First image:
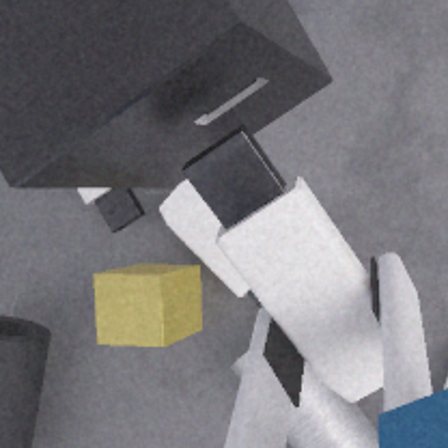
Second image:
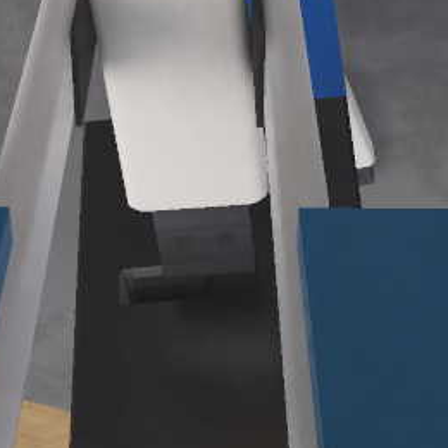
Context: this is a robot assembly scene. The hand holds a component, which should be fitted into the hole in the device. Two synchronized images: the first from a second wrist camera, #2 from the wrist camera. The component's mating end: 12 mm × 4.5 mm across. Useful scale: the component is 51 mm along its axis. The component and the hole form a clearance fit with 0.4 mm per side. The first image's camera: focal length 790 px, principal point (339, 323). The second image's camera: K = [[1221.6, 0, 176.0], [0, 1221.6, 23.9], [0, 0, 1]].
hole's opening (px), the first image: (231, 101)
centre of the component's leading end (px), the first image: (212, 146)
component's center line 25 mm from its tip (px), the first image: (300, 268)
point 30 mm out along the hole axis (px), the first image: (328, 266)
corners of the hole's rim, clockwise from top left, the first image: (192, 122), (259, 76), (269, 81), (205, 125)
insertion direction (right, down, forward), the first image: [-0.51, -0.86, -0.04]
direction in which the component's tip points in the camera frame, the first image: [-0.54, -0.75, -0.38]
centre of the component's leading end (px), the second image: (211, 264)
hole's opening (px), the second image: (167, 282)
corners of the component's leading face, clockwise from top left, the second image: (166, 256), (258, 250), (257, 273), (163, 279)
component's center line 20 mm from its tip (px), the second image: (190, 133)
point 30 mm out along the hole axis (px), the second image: (127, 151)
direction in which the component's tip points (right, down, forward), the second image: [0.14, 0.88, 0.46]
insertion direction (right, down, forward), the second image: [0.14, 0.65, 0.74]
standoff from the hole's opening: 4.2 mm
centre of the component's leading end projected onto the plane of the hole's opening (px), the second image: (215, 281)
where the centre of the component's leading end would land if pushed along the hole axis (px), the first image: (198, 123)

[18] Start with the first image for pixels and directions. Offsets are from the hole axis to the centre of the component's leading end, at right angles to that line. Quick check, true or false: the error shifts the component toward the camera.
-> False

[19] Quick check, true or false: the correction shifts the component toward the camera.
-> True

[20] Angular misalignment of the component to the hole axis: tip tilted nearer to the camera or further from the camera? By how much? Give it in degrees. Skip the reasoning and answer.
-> 20° nearer
